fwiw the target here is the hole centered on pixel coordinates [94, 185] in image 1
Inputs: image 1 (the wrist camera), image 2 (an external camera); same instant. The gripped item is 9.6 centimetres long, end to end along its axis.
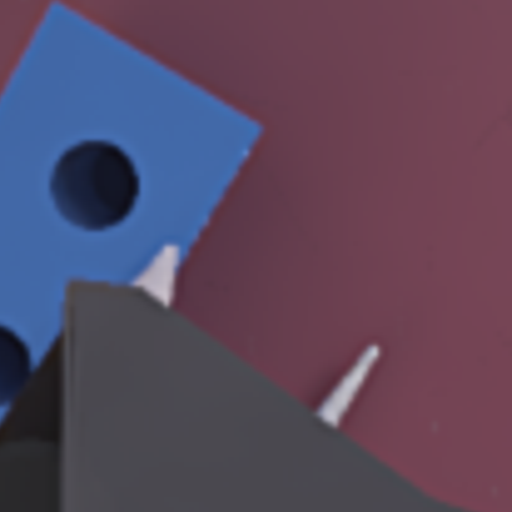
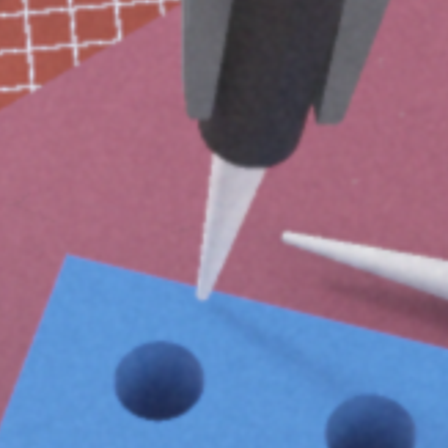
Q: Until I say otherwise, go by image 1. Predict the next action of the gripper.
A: Swing the gripped item's rear end 3° right and 9° up in the image, pivoting on its tip. Shift the gripped item 12.5 mm left and 10.0 mm up in the image. Then push it straight in.
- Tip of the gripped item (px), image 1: [171, 250]
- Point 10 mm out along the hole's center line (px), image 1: [85, 188]
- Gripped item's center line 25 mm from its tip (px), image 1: [149, 295]
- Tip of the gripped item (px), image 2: [202, 295]
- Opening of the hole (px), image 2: [159, 380]
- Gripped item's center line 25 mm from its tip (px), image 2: [225, 211]
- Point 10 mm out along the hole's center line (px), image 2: [156, 349]
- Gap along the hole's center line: 1.5 mm
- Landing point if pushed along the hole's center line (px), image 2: [202, 300]
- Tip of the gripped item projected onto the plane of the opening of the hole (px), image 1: [172, 250]
